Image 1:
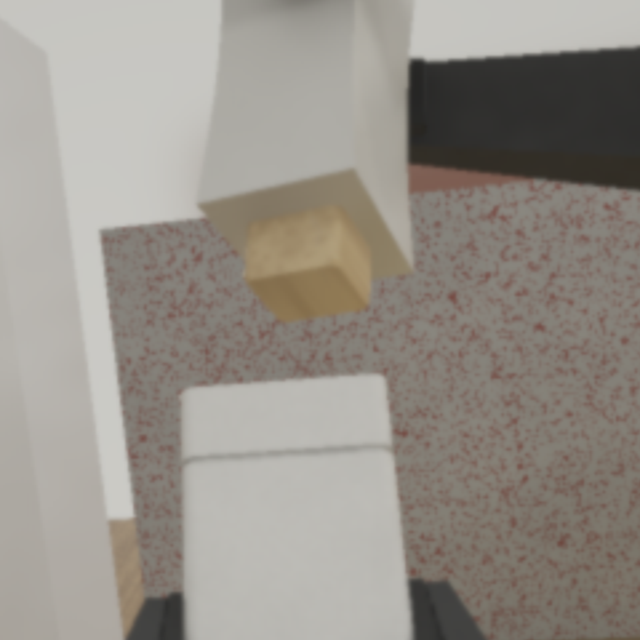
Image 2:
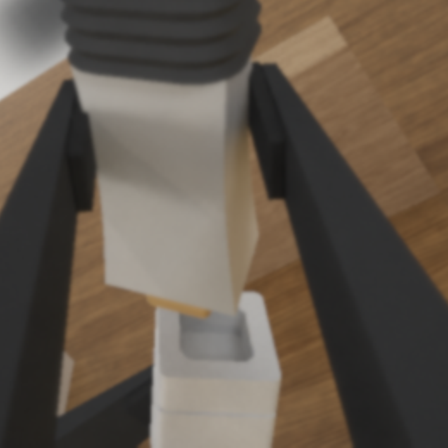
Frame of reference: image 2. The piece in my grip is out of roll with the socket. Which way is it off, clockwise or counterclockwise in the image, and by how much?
Clockwise, by 21°.
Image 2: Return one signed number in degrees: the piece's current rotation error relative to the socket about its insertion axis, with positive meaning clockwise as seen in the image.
21
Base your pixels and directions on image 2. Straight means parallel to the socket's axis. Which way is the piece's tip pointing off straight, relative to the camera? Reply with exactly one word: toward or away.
away
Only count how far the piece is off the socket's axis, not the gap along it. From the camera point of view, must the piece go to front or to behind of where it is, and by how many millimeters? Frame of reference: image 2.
To behind, 4.4 mm
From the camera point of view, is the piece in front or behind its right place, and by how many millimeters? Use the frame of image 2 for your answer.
In front, 4.4 mm
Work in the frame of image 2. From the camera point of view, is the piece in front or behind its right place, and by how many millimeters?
In front, 4.4 mm
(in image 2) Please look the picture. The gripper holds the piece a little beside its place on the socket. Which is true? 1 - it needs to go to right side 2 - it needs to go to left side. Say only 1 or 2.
1
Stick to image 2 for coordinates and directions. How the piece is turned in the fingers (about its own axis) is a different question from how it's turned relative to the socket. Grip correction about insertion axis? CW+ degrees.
-21°
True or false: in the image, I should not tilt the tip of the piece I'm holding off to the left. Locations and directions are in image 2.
False
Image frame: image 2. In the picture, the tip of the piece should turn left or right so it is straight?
left
